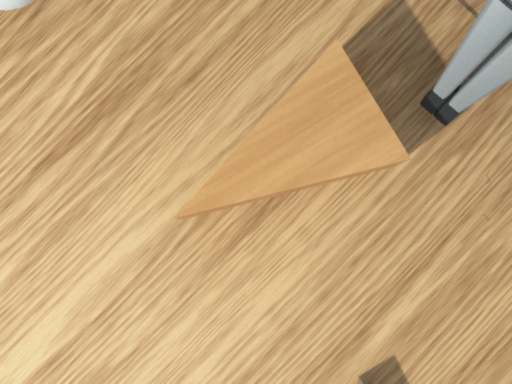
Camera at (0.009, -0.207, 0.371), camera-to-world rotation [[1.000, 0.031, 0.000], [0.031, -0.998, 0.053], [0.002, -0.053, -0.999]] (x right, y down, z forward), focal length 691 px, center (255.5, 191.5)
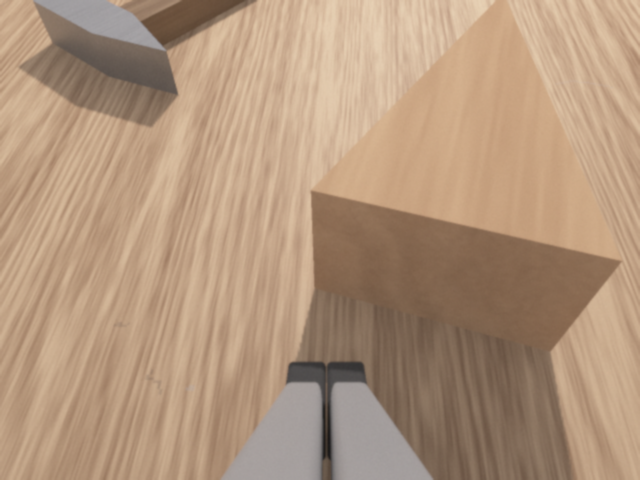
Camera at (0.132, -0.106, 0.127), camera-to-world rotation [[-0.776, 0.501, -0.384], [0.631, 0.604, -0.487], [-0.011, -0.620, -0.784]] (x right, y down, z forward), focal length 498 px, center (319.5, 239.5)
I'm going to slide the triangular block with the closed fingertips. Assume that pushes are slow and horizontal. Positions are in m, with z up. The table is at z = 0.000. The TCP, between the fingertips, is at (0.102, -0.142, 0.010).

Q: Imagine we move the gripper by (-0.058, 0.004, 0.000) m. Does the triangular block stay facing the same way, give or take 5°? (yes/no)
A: no
